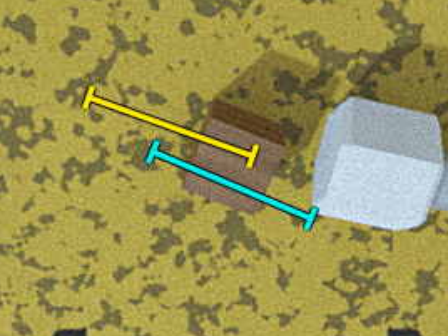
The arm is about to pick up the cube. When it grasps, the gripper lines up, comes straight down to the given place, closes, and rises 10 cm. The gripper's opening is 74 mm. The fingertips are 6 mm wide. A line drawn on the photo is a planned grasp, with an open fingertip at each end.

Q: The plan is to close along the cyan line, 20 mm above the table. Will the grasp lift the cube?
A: Yes
